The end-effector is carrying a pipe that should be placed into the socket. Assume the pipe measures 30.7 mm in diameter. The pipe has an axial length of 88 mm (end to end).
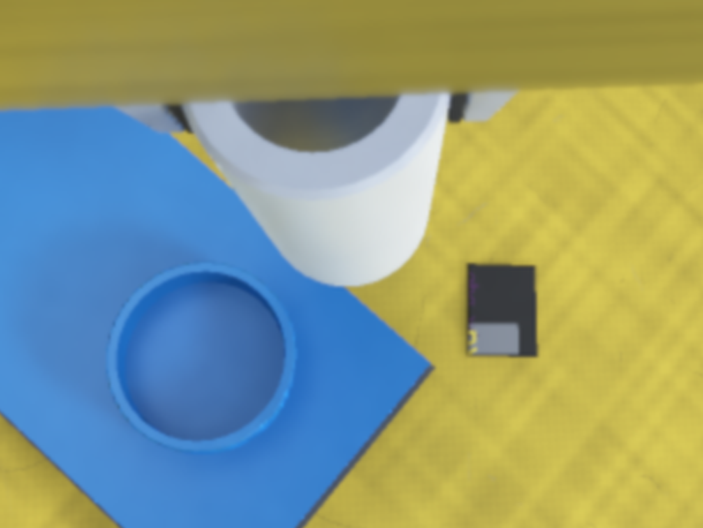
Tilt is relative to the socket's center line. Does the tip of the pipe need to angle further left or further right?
Further left
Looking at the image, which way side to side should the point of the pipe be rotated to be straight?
Left
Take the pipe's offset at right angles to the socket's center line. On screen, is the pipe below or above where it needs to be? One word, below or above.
above
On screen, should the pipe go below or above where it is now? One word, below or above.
below
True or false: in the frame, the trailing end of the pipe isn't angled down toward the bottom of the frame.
False
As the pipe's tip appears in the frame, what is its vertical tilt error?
Tip tilted up
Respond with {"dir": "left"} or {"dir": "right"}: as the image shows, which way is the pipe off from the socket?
{"dir": "right"}
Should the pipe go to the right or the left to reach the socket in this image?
The left
